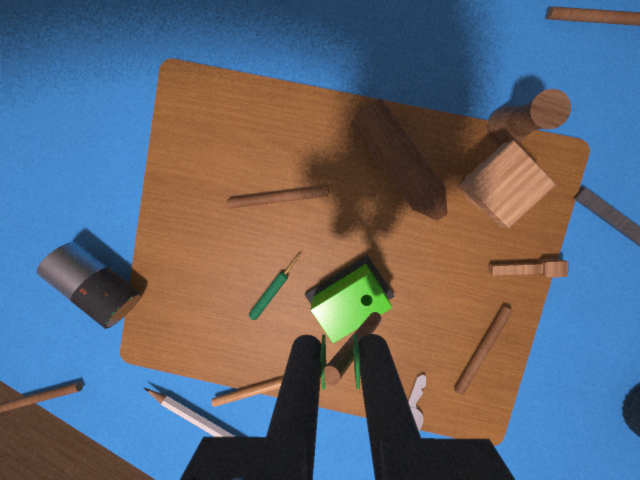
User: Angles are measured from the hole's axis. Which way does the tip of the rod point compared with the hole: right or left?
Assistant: Right
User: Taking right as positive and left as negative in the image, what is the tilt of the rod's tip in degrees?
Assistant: 17.8°
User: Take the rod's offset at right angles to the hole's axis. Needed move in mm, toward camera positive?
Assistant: 3 mm
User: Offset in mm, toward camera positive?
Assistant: -3 mm
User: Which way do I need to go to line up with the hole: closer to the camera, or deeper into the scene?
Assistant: Closer to the camera.
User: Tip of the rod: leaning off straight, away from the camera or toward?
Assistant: Away
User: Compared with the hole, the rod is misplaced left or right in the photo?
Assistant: Right
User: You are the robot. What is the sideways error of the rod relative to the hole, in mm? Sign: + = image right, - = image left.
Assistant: +2 mm
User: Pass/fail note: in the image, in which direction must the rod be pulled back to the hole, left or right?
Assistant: Left
